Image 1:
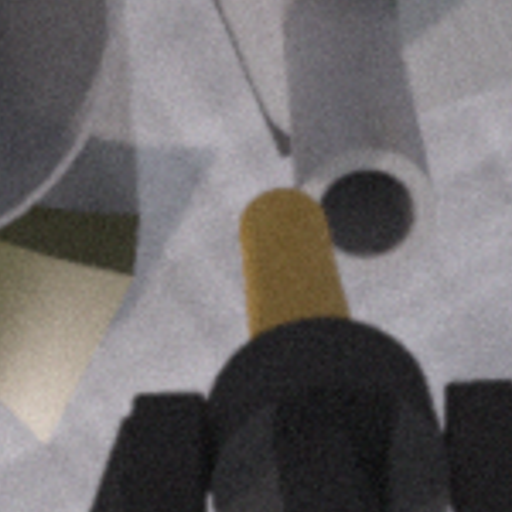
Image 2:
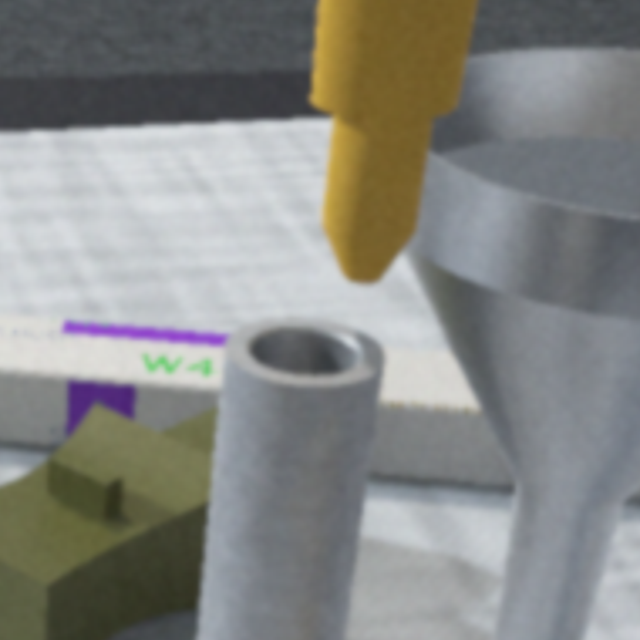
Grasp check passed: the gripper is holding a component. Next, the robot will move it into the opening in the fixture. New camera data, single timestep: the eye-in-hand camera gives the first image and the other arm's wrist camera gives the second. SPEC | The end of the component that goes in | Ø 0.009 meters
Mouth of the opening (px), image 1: (366, 213)
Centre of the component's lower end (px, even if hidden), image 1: (278, 205)
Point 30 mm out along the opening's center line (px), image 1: (388, 357)
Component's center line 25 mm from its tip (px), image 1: (300, 323)
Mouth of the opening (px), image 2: (305, 350)
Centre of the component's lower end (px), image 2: (362, 275)
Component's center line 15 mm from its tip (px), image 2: (382, 118)
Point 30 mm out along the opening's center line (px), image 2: (344, 14)
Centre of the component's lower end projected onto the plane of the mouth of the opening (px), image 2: (356, 316)
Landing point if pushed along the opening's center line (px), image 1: (277, 188)

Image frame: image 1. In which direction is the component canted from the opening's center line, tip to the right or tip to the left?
Left

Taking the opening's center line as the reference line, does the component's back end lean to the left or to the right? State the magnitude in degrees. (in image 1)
3° right

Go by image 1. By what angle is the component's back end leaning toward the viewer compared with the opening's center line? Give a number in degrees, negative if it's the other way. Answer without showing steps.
0

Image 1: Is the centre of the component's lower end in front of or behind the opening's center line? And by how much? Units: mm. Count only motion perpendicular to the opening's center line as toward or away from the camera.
4 mm in front

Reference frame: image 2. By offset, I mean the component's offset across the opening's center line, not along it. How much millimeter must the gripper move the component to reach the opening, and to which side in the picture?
4 mm to the left
